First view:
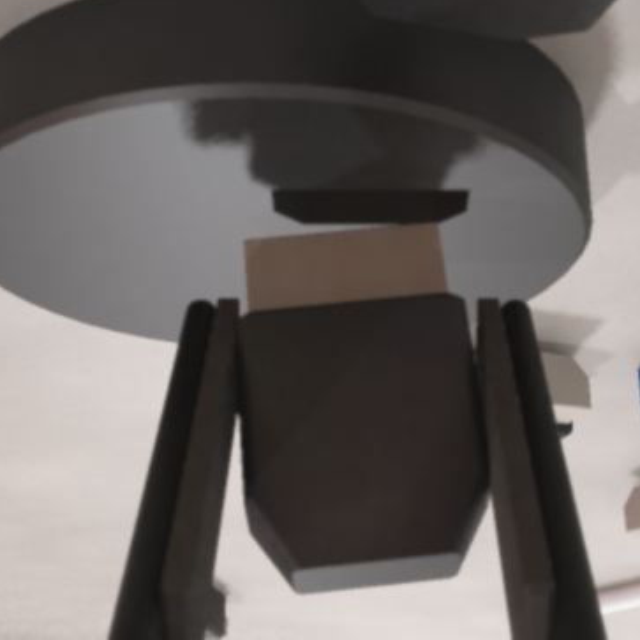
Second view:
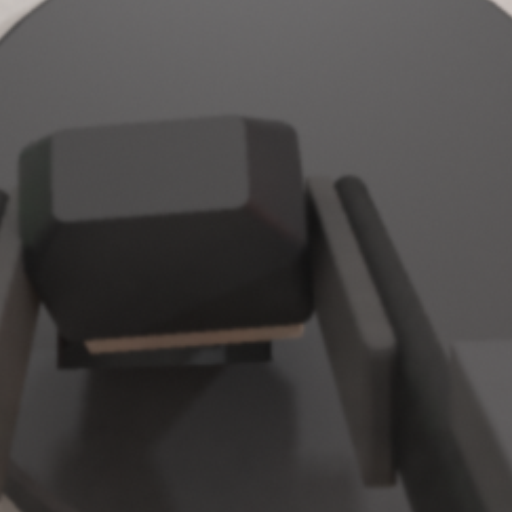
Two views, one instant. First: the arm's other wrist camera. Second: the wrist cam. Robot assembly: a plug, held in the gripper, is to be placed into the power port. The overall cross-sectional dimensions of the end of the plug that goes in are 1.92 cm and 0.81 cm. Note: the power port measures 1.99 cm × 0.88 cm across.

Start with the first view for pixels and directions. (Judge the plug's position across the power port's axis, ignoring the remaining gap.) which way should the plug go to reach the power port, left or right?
right

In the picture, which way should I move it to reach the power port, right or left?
right

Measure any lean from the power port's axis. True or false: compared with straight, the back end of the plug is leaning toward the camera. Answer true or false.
true

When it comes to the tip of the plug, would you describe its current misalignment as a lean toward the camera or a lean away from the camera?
Away
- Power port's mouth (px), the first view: (370, 207)
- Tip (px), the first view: (341, 248)
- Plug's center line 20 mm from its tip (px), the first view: (362, 442)
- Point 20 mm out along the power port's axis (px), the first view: (371, 401)
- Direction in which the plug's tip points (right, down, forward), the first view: [-0.10, -0.79, 0.60]
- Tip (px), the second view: (194, 303)
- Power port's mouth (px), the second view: (163, 321)
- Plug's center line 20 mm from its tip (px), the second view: (168, 224)
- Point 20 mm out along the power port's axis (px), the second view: (158, 227)
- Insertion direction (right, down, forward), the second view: [0.00, 0.48, 0.88]
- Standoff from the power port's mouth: 4.6 mm
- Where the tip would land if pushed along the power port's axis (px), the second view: (194, 323)
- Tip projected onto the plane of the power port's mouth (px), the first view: (341, 206)

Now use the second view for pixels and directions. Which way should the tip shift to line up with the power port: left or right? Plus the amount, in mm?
Left, 2.9 mm
